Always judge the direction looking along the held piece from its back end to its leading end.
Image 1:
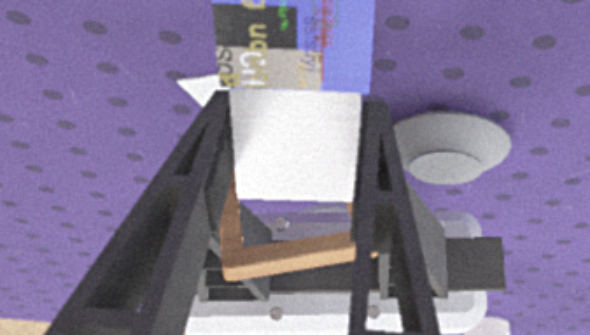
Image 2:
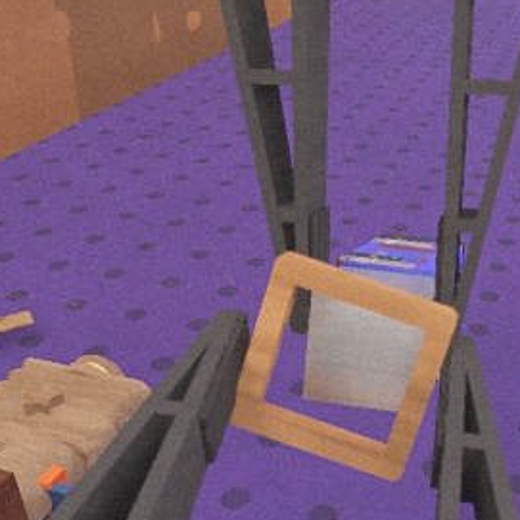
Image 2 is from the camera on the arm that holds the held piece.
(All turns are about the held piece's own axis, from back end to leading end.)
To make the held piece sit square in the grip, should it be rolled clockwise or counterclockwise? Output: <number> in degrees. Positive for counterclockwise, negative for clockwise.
+13
